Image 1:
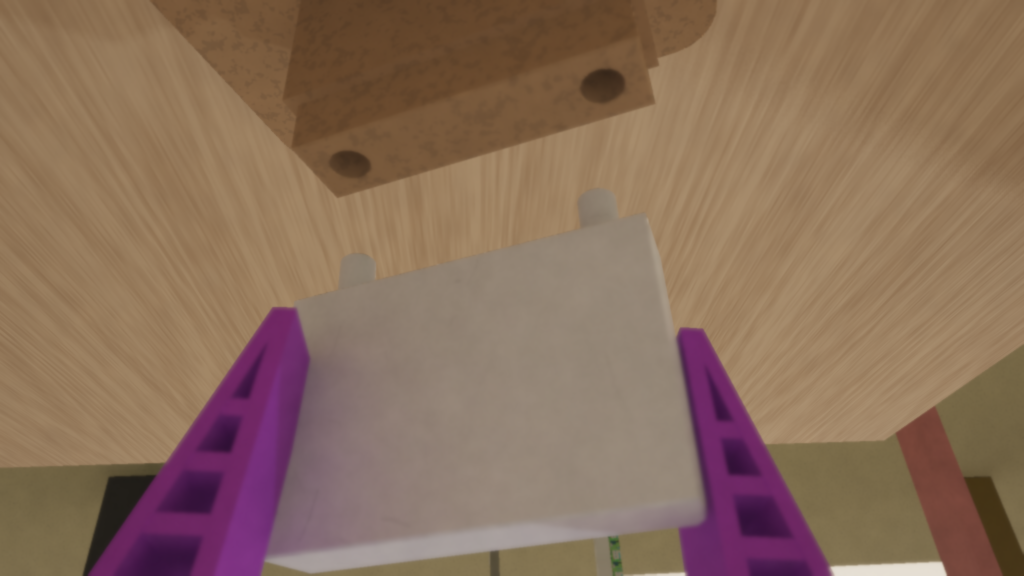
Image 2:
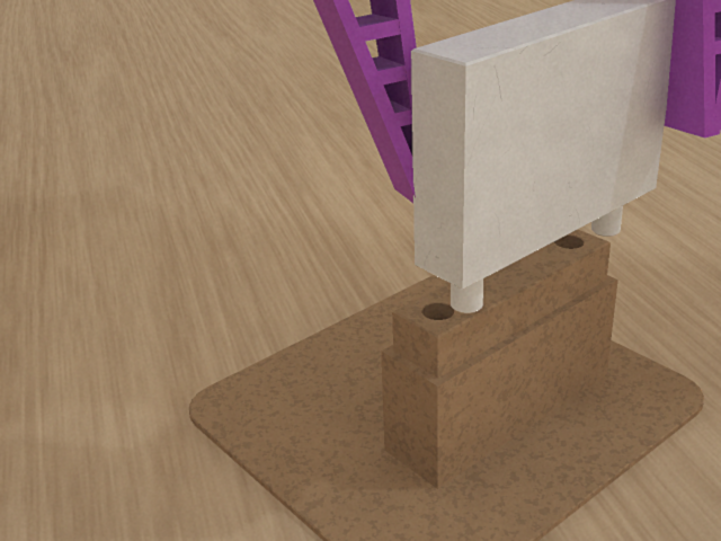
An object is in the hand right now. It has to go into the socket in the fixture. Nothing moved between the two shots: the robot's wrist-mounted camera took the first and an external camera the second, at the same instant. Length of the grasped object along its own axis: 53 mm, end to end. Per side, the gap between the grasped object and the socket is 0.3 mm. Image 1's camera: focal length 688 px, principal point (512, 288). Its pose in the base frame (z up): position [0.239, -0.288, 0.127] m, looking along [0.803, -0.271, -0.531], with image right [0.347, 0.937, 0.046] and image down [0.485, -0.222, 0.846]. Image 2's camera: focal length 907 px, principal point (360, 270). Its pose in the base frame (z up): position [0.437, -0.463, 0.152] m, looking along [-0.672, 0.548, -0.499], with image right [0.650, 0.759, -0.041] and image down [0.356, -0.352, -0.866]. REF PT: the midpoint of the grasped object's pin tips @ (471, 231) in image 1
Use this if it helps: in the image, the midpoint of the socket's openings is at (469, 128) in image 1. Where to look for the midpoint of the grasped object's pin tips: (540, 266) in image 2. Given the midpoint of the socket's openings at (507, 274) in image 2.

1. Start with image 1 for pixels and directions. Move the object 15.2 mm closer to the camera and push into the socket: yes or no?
Yes. It's already straight, so go ahead.
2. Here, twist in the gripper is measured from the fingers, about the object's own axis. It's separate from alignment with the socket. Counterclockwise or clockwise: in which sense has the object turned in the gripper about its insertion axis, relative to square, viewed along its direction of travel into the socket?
Counterclockwise
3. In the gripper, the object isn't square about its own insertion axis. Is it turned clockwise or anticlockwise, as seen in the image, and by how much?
anticlockwise, 23°
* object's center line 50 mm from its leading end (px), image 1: (476, 517)
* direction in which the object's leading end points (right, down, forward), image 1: [-0.04, -0.85, 0.53]
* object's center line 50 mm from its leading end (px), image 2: (555, 36)
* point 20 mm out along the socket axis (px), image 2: (511, 197)
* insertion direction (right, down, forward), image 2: [0.04, 0.87, 0.50]
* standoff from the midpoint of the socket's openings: 10.1 mm
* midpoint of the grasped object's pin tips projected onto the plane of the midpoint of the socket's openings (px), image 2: (537, 306)
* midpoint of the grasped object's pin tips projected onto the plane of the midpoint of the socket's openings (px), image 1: (470, 187)
